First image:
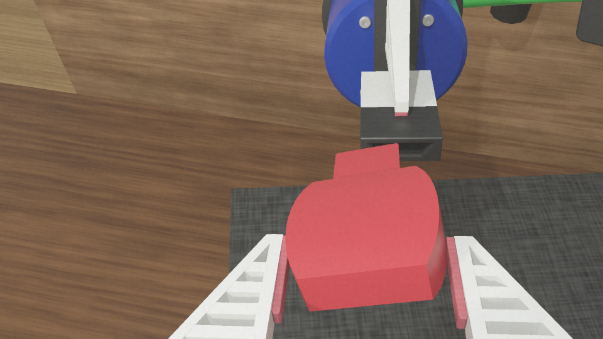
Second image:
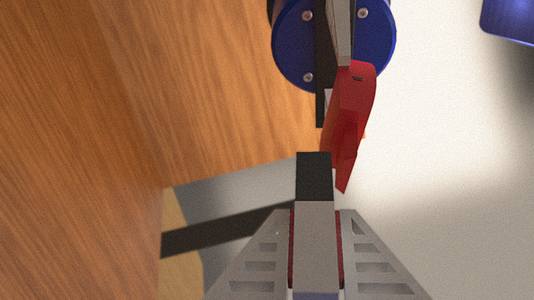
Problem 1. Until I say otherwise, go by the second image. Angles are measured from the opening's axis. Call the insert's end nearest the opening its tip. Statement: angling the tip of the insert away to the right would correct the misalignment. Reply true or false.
true
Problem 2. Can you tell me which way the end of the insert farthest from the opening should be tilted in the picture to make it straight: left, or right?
Left
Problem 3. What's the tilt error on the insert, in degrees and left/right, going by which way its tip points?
4° left
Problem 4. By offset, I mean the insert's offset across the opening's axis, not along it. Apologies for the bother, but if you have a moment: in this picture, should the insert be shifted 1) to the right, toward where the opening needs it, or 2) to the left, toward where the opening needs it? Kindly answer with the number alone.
2
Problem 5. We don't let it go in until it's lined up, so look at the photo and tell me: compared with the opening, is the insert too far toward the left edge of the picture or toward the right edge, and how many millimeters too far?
Toward the right edge, 10.0 mm
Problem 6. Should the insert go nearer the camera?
Yes
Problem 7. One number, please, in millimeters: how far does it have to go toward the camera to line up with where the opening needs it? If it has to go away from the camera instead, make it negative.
+11.6 mm
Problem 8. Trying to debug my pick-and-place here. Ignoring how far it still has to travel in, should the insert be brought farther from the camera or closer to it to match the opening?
Closer
